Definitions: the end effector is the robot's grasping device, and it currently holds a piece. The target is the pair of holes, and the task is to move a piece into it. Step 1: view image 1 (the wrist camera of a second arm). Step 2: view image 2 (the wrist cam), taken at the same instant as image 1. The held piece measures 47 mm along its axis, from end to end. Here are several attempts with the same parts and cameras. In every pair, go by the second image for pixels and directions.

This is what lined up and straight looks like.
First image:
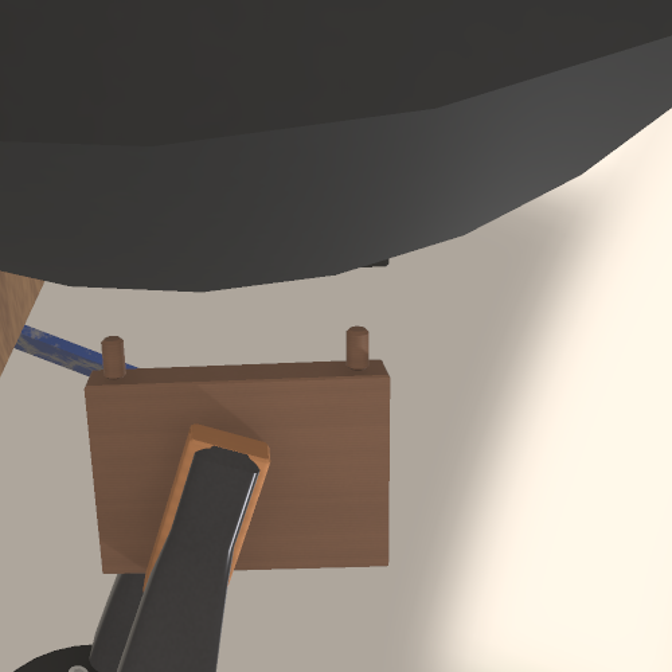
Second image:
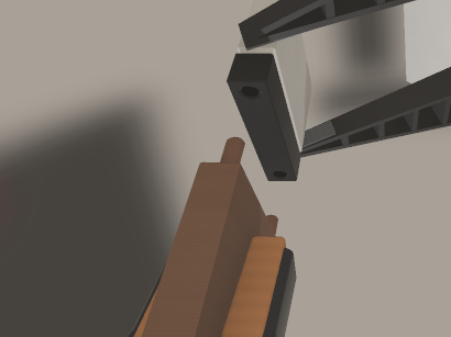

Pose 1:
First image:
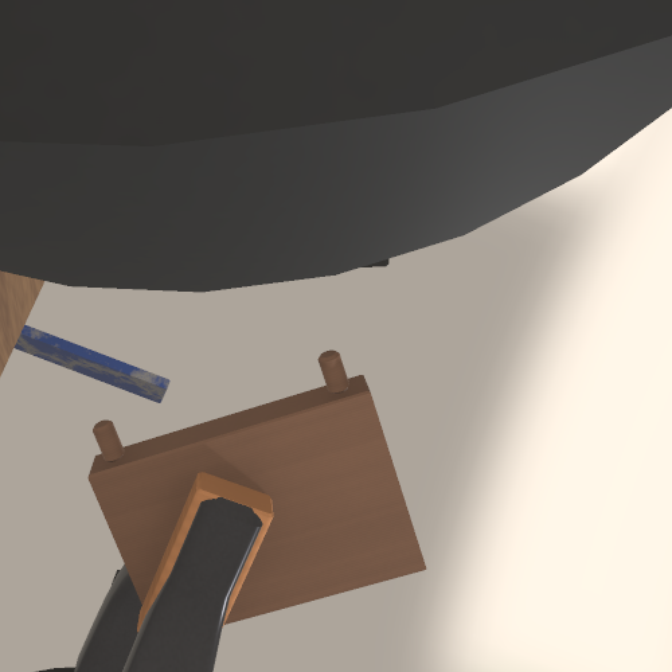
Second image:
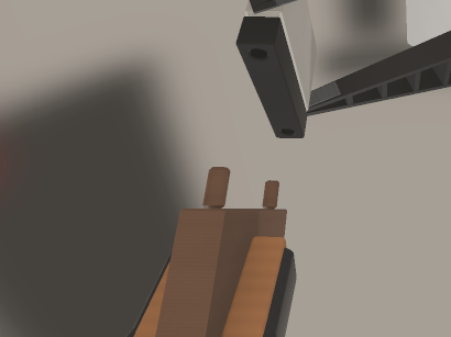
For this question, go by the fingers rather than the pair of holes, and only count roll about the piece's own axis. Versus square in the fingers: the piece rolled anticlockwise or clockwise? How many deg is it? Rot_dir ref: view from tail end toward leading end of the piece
0°

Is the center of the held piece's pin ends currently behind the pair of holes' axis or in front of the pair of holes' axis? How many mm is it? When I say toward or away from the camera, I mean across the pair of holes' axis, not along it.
In front, 4 mm
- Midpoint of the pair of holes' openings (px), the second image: (275, 98)
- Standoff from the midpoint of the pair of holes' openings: 24 mm
